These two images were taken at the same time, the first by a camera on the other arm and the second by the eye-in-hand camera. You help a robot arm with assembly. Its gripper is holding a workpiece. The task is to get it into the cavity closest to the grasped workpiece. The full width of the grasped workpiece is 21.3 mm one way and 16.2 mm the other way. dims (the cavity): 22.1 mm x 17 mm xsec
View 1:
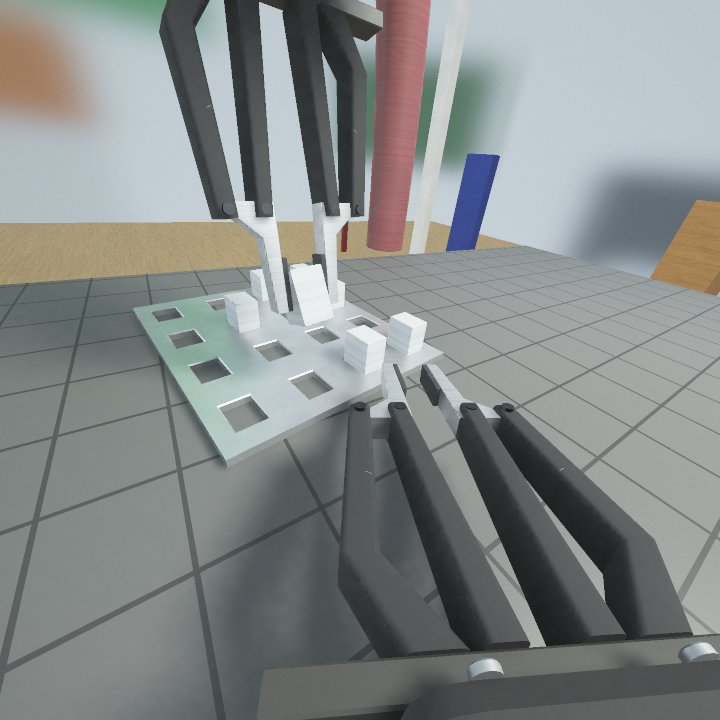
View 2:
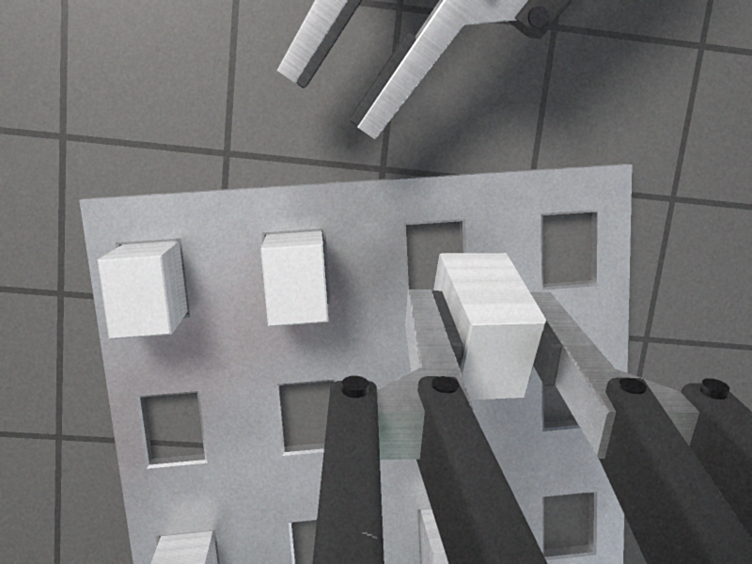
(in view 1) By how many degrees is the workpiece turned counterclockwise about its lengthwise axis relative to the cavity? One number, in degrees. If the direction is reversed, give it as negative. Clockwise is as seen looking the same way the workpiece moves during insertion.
-6
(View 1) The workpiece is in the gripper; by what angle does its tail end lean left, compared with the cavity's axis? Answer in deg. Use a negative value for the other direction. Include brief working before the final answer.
Leading end at (311, 321)
20 mm back along its center line: (300, 283)
If it were straight, that would be at (310, 284)
The difference has a component of 10.3 px left
At about 2.04 px/mm, that's 10.3 / 2.04 = 5.0 mm
Its tail end leans asin(5.0 / 20) = 14° that way, so its leading end points right
Final answer: 14
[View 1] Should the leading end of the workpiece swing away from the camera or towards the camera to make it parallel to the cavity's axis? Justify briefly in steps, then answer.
If it were straight, the workpiece would be seen about 64° from end-on
It's seen about 81° from end-on
Its tail end leans 81 - 64 = 17° away from the camera, so its leading end points towards the camera
Final answer: away
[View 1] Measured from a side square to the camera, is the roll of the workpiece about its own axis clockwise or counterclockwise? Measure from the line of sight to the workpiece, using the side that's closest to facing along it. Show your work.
Across its leading end, its midline runs from (297, 325) to (323, 317)
Square to the camera, that would run from (296, 325) to (325, 318)
So it's rolled about 24° counterclockwise
Final answer: counterclockwise
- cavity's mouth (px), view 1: (311, 383)
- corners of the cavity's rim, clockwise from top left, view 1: (289, 379), (312, 370), (334, 387), (309, 398)
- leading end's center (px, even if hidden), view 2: (465, 289)
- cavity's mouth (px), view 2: (436, 260)
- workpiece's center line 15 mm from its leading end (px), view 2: (483, 327)
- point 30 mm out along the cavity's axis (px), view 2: (456, 280)
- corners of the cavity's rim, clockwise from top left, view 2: (406, 225), (462, 221), (465, 293), (409, 298)
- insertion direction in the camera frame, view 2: [-0.09, -0.21, 0.97]
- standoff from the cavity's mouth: 40.6 mm
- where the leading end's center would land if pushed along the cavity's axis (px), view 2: (436, 260)
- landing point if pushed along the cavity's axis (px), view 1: (311, 383)
